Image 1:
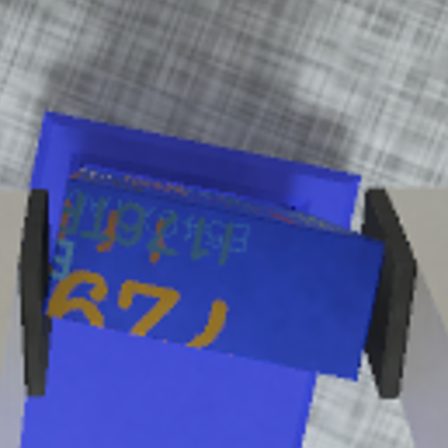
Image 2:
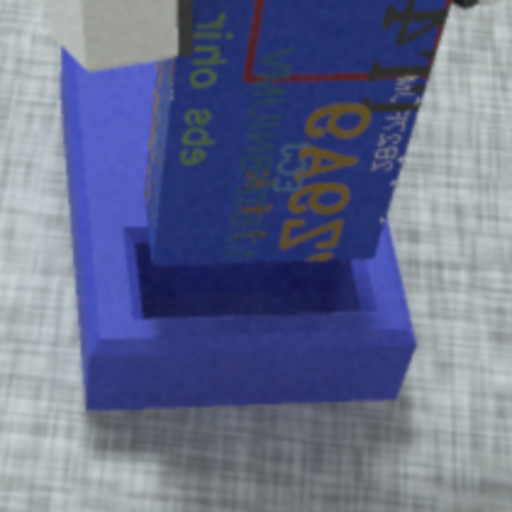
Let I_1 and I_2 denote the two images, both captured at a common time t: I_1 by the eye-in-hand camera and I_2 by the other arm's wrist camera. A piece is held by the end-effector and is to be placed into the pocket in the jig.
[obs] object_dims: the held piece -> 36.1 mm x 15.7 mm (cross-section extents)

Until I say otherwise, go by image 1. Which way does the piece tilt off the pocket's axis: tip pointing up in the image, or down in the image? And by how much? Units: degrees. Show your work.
Tip at [183, 236]
50 mm back along its center line: [207, 272]
If it were straight, that would be at [208, 271]
The difference has a component of 1.1 px down in the image
At about 8.48 px/mm, that's 1.1 / 8.48 = 0.1 mm
Its tail end leans asin(0.1 / 50) = 0° that way
=> 0°
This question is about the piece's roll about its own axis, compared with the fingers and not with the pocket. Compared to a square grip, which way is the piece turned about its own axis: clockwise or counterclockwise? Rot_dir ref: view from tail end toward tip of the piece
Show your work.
Across its tip, its midline runs from [173, 284] to [193, 188]
Square in the fingers, that would run from [183, 285] to [183, 187]
So it's rolled about 12° clockwise
=> clockwise
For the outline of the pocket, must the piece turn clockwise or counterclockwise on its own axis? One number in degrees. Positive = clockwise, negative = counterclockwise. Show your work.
Across its tip, its midline runs from [173, 284] to [193, 188]
Matched to the pocket, that would run from [173, 284] to [193, 188]
So it's rolled about 0°
=> 0
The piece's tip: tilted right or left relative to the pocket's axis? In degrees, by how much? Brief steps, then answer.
Tip at [183, 236]
50 mm back along its center line: [207, 272]
If it were straight, that would be at [208, 271]
The difference has a component of 0.2 px left
At about 8.51 px/mm, that's 0.2 / 8.51 = 0.0 mm
Its tail end leans asin(0.0 / 50) = 0° that way
=> 0°
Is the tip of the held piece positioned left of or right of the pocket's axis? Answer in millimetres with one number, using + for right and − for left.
0.1
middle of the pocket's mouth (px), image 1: [178, 235]
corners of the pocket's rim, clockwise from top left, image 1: [81, 163], [297, 208], [276, 306], [61, 261]
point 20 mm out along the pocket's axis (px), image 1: [186, 245]
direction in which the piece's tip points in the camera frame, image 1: [0.06, -0.06, 1.00]
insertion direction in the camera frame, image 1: [0.06, -0.06, 1.00]
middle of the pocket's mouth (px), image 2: [247, 269]
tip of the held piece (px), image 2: [257, 227]
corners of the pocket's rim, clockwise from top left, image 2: [135, 235], [348, 228], [364, 303], [143, 311]
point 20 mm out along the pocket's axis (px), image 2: [264, 183]
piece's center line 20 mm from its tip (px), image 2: [275, 134]
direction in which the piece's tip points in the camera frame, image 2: [-0.01, 0.50, 0.87]
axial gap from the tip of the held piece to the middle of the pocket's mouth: 10.7 mm
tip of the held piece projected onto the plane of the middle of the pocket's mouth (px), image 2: [248, 271]
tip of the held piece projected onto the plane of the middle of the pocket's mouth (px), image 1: [179, 231]
